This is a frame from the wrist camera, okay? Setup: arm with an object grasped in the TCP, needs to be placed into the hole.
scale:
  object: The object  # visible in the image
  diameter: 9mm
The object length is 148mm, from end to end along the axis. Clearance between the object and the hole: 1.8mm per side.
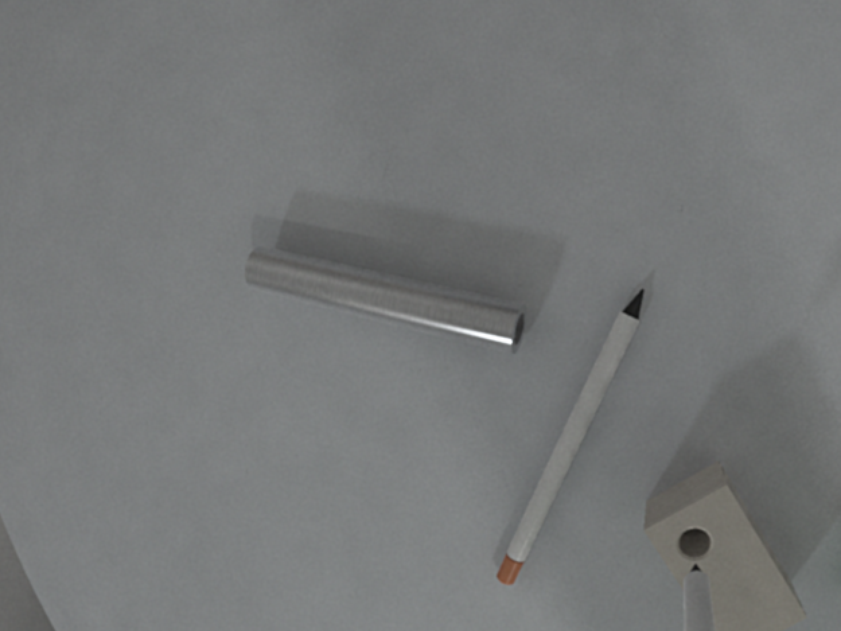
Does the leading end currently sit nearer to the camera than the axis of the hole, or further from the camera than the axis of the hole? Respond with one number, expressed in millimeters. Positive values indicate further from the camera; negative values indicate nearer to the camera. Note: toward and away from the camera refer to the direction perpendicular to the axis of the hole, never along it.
0.0
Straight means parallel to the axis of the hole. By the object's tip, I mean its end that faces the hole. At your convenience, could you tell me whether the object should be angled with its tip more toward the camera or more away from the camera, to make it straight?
Away
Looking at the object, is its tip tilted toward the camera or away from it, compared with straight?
toward
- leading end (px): [695, 565]
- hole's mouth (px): [694, 543]
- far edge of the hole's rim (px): [696, 558]
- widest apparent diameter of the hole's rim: 33 px
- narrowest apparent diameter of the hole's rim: 29 px
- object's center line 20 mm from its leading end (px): [697, 593]
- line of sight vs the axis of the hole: 24°
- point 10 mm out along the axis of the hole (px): [696, 554]
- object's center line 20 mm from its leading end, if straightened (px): [698, 590]
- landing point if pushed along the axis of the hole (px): [693, 544]
